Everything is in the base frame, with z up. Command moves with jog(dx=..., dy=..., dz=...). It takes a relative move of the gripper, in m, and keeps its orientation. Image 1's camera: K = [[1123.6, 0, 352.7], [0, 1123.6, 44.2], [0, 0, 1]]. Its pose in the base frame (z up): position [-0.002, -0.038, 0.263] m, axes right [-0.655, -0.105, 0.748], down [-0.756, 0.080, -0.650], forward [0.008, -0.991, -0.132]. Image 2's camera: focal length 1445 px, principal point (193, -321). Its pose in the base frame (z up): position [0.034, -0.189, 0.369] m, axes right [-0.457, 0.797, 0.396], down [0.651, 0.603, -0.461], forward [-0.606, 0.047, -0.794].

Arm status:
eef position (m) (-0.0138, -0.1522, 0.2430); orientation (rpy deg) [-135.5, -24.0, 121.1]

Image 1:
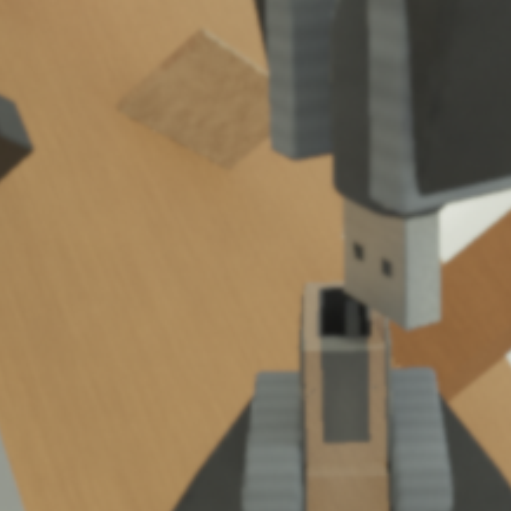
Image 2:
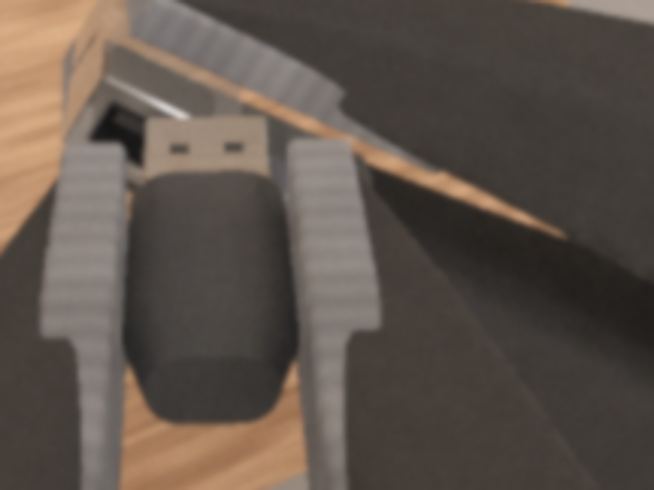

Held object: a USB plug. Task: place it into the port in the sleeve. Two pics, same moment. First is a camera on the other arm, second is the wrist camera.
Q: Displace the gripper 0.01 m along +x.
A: jog(dx=0.0100, dy=0.0000, dz=0.0000)
